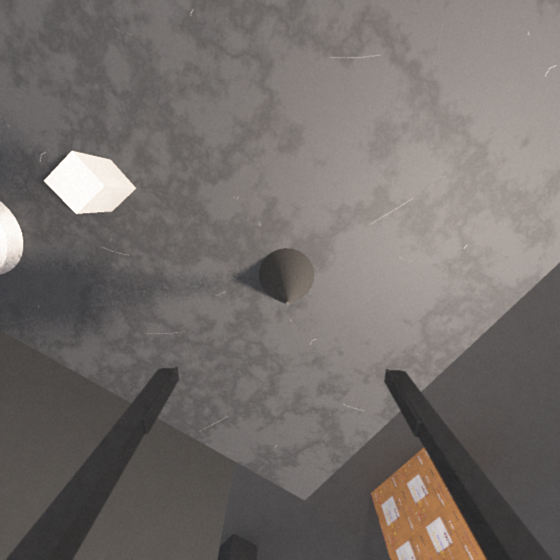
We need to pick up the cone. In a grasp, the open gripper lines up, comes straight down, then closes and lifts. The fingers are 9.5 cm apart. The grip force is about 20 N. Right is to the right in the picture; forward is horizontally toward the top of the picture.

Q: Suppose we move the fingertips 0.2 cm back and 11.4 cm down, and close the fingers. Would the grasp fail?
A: No
